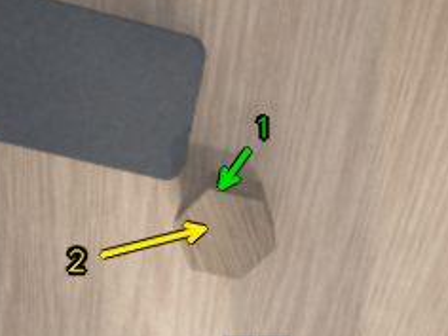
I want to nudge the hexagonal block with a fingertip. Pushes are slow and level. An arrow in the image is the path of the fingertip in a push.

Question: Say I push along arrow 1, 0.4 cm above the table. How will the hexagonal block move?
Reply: It slides, and turns counterclockwise by about 15° (seen from above).
